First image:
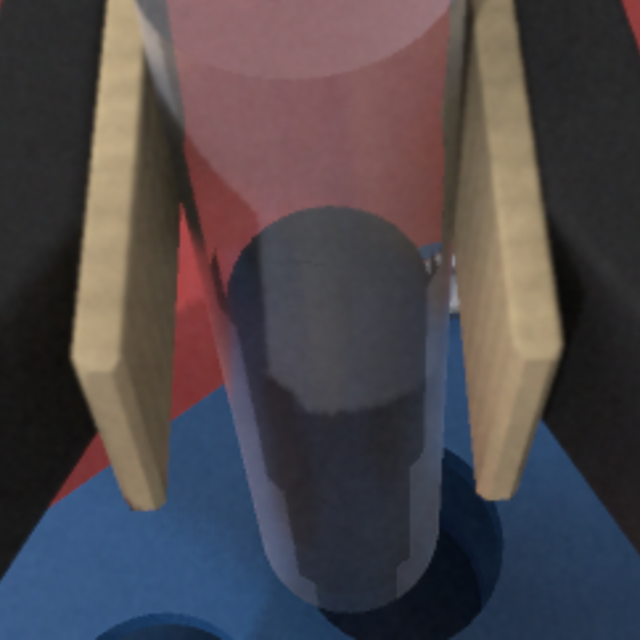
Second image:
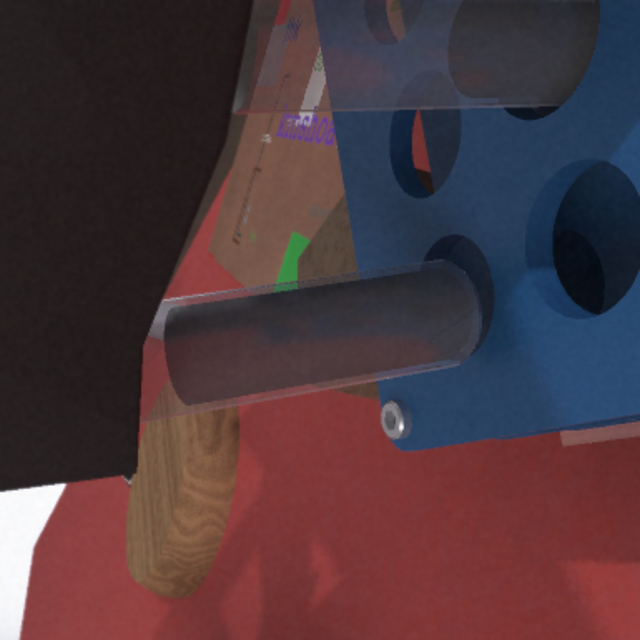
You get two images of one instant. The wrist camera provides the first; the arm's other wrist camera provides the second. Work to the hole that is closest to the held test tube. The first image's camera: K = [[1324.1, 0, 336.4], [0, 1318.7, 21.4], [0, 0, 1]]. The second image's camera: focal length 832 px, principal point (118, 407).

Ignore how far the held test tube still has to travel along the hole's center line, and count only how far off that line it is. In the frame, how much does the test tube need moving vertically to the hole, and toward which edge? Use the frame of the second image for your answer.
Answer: 2.1 mm, toward the top edge
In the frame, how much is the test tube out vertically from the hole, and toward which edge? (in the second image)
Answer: 2.1 mm, toward the bottom edge
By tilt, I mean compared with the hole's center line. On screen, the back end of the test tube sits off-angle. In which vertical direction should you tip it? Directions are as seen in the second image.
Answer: Up
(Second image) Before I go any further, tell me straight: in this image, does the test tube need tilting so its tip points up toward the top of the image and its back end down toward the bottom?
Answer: No
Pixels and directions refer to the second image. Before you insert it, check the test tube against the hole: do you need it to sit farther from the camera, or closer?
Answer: Farther
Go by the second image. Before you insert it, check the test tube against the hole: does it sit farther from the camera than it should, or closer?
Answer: Closer
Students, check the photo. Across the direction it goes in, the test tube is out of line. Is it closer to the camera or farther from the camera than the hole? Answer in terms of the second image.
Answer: Closer
